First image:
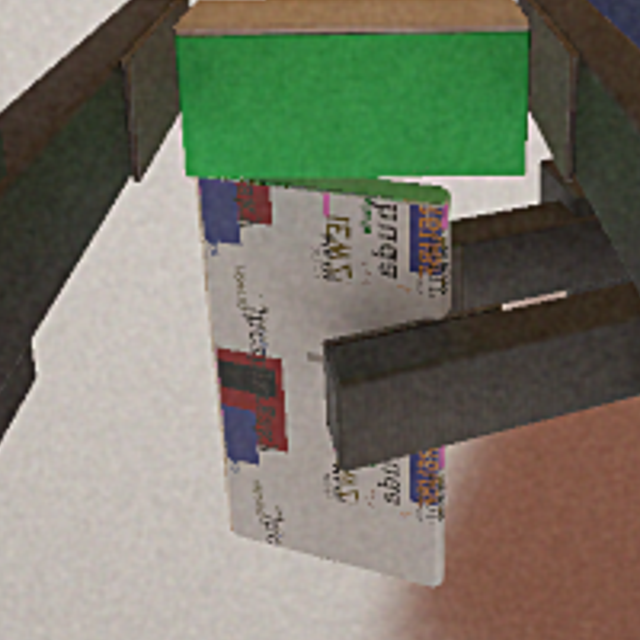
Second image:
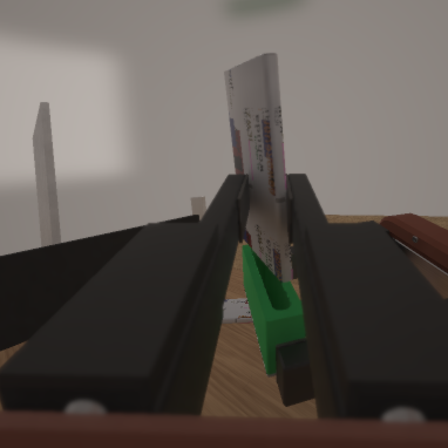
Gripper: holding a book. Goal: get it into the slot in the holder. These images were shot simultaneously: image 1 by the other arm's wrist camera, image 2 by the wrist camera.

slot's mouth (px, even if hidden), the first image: (354, 152)
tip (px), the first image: (318, 180)
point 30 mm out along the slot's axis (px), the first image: (357, 273)
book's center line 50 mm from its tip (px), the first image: (326, 360)
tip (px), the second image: (264, 255)
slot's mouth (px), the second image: (267, 272)
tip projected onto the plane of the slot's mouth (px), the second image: (264, 264)
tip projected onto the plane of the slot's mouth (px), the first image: (317, 153)

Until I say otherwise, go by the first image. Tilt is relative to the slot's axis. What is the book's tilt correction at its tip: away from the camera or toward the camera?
The tip needs 4.0° away from the camera.

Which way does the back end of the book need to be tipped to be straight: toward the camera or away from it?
The back end needs to be tipped toward the camera.

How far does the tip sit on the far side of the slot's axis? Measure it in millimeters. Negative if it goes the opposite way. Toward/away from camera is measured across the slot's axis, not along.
0

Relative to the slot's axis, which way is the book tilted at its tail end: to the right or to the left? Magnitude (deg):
right, 0.4°

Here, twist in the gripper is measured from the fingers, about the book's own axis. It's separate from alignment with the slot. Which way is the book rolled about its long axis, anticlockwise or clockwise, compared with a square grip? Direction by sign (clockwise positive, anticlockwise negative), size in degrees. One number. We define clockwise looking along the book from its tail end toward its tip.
-28.1

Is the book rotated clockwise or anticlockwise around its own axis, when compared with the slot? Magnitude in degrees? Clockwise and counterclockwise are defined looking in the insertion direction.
anticlockwise, 12.4°
